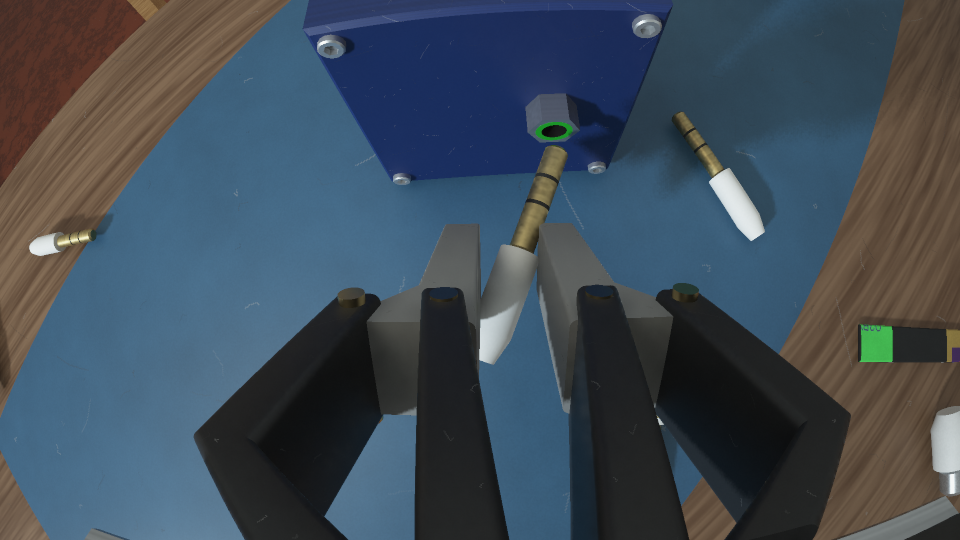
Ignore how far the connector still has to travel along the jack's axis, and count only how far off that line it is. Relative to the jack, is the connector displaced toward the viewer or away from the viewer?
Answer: Toward the viewer
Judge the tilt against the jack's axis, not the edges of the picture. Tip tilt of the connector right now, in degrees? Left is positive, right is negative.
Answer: -23.2°
